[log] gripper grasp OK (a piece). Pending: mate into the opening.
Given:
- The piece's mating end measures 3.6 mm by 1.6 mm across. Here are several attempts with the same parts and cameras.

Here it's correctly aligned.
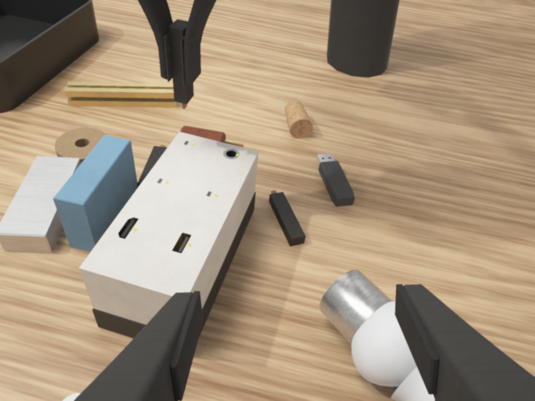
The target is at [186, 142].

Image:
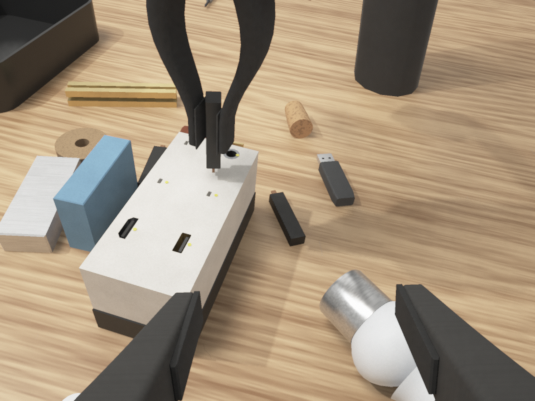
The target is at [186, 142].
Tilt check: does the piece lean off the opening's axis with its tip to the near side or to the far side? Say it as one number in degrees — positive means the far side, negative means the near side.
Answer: 0
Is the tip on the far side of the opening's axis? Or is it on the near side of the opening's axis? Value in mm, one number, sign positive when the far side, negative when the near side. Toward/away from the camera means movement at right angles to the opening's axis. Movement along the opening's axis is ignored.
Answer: -29

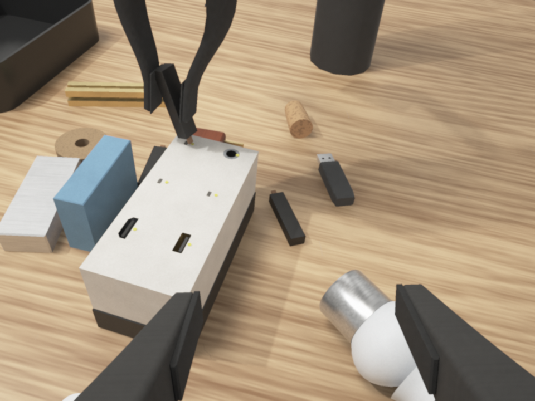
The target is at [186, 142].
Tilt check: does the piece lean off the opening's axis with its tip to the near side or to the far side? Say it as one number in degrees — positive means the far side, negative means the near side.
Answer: -10
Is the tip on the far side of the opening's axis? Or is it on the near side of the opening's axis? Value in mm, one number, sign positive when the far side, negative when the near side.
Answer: -1

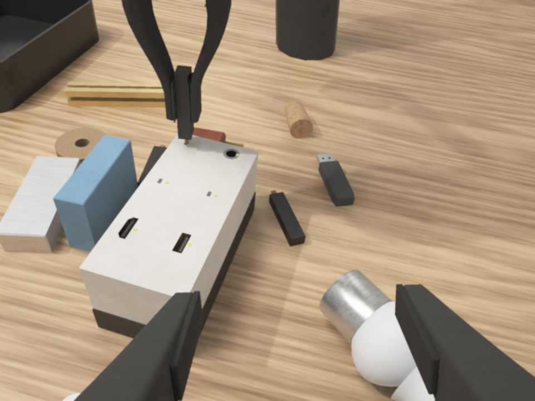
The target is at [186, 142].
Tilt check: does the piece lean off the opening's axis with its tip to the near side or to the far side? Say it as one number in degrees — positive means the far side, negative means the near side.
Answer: 0
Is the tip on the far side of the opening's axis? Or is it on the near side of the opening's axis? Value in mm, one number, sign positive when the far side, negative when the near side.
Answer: 0
